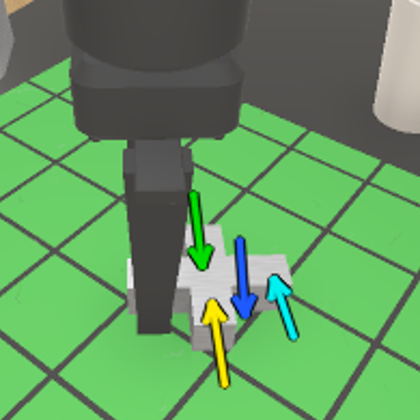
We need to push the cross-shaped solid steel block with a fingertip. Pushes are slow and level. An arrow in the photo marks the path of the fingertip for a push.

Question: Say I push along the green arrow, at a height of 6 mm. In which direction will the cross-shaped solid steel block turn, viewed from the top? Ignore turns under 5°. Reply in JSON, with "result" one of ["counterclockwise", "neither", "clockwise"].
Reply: {"result": "neither"}
